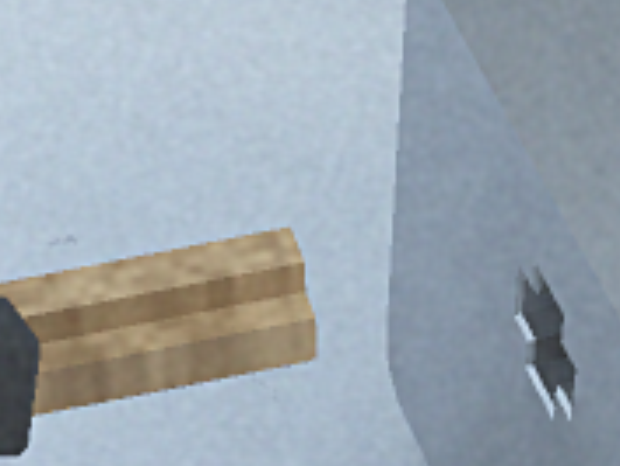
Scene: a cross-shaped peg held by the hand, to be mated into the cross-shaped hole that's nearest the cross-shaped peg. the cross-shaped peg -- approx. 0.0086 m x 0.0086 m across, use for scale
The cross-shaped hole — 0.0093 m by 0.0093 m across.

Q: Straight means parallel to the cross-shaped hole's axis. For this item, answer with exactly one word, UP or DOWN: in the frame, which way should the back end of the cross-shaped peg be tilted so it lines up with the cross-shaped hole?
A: DOWN
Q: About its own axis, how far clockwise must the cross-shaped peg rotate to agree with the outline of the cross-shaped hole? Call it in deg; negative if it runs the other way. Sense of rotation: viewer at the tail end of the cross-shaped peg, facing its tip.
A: +5
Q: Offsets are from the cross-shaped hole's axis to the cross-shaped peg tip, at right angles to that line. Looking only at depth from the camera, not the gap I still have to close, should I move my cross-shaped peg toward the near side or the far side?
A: Toward the far side.
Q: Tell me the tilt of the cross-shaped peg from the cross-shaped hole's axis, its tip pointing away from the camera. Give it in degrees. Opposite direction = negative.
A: -5
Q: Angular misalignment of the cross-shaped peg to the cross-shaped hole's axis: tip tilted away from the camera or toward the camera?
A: Toward
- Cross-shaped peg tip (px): (300, 294)
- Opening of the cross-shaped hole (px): (544, 341)
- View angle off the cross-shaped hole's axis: 72 degrees
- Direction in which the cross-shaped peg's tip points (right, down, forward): [0.97, -0.19, 0.14]
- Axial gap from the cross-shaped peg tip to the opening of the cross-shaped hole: 16.5 mm
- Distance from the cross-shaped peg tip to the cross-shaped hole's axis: 8.0 mm
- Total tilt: 5 degrees
